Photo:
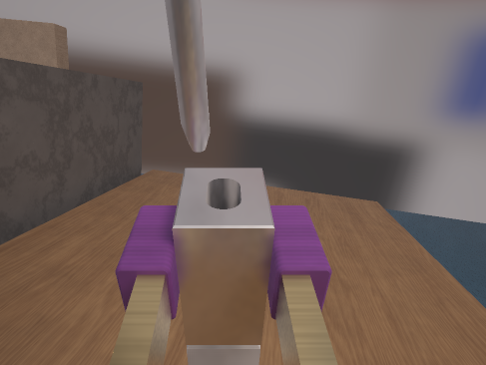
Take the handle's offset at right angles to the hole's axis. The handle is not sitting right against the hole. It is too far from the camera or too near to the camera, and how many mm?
Too far from the camera, by 6.5 mm.
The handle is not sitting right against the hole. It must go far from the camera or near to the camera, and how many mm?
Near to the camera, by 6.5 mm.
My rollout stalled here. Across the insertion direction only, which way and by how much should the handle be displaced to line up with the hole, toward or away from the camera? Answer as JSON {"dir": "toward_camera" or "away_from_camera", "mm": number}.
{"dir": "toward_camera", "mm": 6.5}
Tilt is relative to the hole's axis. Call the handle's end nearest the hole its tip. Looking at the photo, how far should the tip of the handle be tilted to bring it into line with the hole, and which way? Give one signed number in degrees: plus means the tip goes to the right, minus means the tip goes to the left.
-2.6°
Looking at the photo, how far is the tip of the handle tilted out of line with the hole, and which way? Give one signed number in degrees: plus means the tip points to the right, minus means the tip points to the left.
2.6°
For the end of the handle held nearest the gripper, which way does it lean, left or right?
left
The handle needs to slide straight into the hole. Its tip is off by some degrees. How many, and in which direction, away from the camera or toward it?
3.9 degrees, away from the camera.
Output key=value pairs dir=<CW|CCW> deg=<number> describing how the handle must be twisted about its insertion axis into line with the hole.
dir=CW deg=16.5
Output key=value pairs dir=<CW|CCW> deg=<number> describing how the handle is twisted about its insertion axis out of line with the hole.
dir=CCW deg=16.5
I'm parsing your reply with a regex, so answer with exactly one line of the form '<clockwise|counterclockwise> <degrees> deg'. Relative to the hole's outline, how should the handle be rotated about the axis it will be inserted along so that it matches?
clockwise 16.5 deg
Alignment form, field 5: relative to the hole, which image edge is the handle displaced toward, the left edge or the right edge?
Left edge
